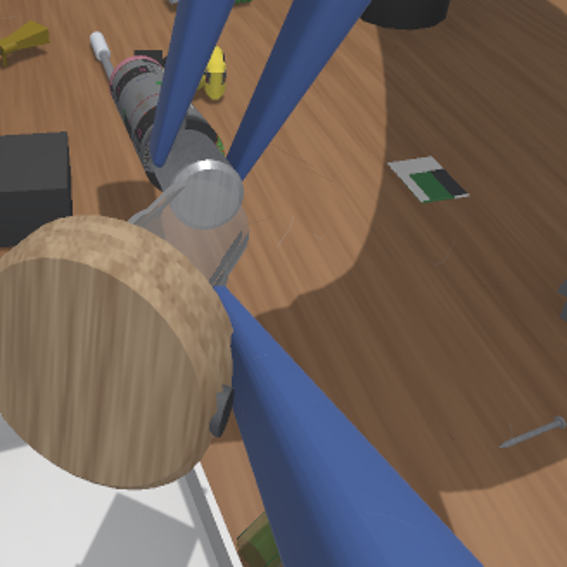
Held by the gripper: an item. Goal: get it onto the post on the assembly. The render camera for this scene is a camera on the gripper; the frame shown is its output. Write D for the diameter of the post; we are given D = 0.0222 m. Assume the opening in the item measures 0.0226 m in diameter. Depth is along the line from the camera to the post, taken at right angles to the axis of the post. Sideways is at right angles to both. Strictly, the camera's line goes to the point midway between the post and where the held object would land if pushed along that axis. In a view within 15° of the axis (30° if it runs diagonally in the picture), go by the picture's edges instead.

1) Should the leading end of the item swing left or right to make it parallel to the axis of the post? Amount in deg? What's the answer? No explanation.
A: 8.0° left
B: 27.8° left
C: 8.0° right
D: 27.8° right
B
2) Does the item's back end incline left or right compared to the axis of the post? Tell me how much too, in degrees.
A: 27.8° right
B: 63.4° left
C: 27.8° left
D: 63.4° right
C
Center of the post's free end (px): (208, 198)
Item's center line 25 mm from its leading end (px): (167, 265)
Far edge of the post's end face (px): (222, 222)
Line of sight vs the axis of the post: 26.2°
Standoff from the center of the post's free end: 17.6 mm
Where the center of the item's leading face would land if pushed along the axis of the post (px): (187, 199)
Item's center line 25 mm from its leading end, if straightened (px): (224, 267)
